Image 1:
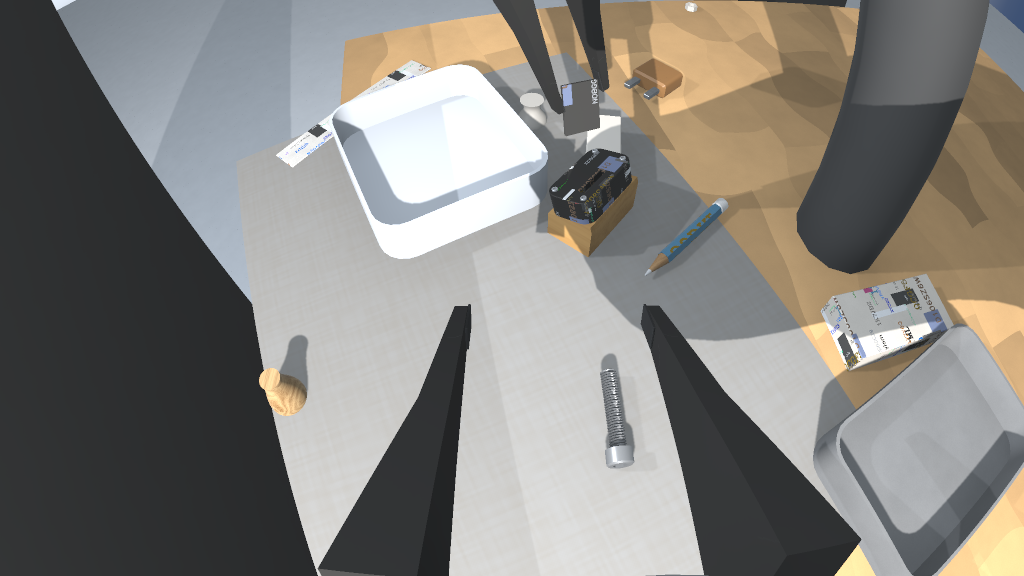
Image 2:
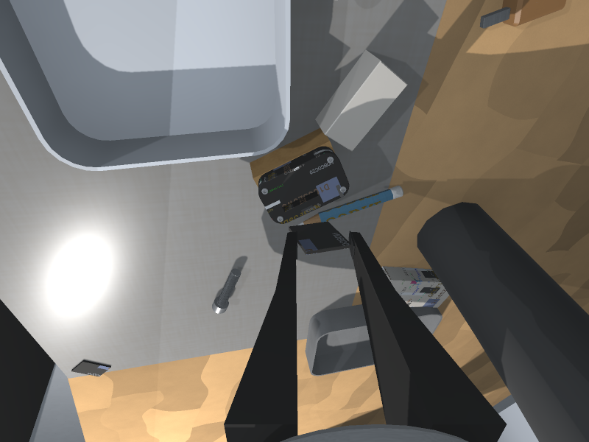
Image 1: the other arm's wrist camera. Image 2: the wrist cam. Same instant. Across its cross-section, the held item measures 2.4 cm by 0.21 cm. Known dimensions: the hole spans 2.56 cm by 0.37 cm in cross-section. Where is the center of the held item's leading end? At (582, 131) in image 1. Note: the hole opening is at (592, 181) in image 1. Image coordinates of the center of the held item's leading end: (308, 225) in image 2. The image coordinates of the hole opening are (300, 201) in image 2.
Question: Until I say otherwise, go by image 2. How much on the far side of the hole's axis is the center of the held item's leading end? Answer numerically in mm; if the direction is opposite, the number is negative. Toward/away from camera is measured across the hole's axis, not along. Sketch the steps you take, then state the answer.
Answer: Image 2: leading end at (308, 225), hole at (300, 201)
Image 1: leading end at (582, 131), hole at (592, 181)
Let g be the gap along the axis, d the offset away from image 2's camera, and s the offset to the right in image 2
s ≈ 0.5 mm
In image 2 it looks 14.6 mm out along the axis: 0.41 g + 0.91 d = 14.6
In image 1 it looks 31.0 mm out along the axis: 0.81 g - 0.45 d + 0.38 s = 31.0
Solving: g = 37.6 mm, d = -0.9 mm
=> -0.9
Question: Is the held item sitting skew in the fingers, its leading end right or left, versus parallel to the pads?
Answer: Left
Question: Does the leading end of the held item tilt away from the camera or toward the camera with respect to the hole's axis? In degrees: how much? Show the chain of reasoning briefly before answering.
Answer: Leading end at (308, 225)
30 mm back along its center line: (327, 247)
If it were straight, that would be at (316, 253)
The difference has a component of 1.3 px toward the camera
At about 1.69 px/mm, that's 1.3 / 1.69 = 0.8 mm
Its rear end leans asin(0.8 / 30) = 2° that way, so its leading end points away from the camera
=> Away, 2°
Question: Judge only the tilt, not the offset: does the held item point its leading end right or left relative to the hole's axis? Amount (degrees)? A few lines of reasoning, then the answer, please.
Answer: Leading end at (308, 225)
30 mm back along its center line: (327, 247)
If it were straight, that would be at (316, 253)
The difference has a component of 12.1 px right
At about 2.01 px/mm, that's 12.1 / 2.01 = 6.0 mm
Its rear end leans asin(6.0 / 30) = 12° that way, so its leading end points left
=> Left, 12°
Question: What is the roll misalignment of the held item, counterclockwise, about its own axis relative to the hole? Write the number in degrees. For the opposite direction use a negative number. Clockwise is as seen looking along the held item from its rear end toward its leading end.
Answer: -25
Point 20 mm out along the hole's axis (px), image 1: (587, 155)
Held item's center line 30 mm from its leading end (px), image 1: (579, 85)
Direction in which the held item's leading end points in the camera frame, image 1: [0.11, 0.78, 0.62]
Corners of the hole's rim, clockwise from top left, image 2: (282, 207), (316, 191), (318, 195), (284, 211)
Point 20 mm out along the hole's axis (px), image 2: (304, 214)
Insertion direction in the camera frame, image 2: [-0.10, -0.45, 0.89]
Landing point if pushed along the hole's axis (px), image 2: (300, 200)
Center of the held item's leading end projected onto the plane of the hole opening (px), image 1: (592, 180)
